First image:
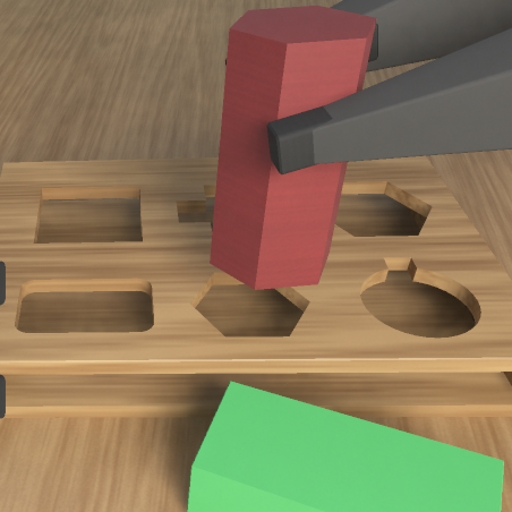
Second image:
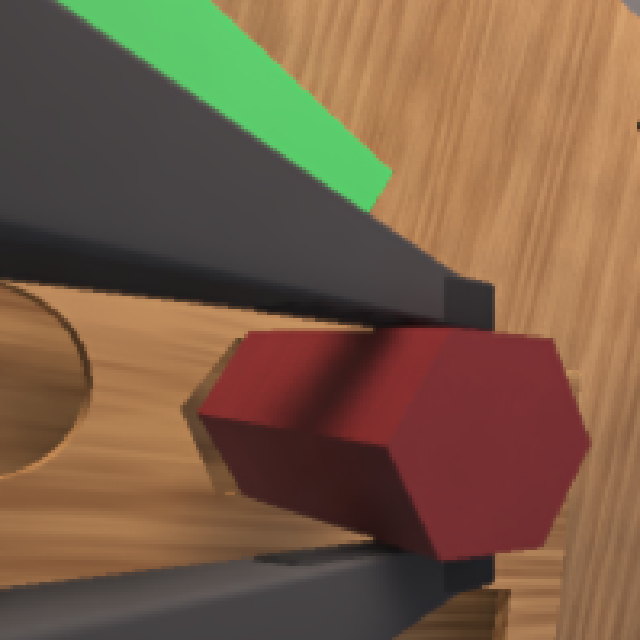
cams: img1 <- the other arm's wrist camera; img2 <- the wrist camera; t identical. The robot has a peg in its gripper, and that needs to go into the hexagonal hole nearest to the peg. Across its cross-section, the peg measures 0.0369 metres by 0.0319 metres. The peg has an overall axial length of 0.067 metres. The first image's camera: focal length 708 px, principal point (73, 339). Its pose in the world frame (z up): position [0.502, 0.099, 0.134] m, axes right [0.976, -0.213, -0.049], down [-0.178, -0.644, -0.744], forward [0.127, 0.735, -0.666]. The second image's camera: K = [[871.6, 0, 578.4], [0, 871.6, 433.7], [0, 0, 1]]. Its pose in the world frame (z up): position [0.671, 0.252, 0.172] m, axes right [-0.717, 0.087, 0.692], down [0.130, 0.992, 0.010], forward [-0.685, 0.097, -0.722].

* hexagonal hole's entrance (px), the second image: (270, 421)
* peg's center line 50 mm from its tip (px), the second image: (431, 434)
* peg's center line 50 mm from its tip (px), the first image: (293, 93)
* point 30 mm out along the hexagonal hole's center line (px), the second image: (338, 421)
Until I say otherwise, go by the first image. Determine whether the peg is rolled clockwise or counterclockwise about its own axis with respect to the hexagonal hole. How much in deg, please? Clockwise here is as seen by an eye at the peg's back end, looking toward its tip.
counterclockwise, 7°
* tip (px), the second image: (291, 414)
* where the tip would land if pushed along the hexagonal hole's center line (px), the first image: (262, 304)
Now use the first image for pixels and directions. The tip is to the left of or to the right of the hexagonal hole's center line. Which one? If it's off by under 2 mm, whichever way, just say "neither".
right
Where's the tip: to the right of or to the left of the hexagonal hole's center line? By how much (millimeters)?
right, 3.9 mm
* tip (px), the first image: (269, 258)
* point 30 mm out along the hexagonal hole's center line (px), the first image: (261, 223)
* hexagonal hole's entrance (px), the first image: (249, 302)
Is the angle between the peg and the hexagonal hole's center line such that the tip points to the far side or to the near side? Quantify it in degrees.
near side, 4°
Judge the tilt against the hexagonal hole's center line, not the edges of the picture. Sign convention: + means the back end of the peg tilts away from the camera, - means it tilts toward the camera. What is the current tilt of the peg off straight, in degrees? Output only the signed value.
+4
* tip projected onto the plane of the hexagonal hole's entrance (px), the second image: (253, 415)
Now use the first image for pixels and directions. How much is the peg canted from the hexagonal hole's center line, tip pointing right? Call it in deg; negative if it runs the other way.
+1
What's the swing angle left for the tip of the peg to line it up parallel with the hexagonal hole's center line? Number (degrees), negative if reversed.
+1
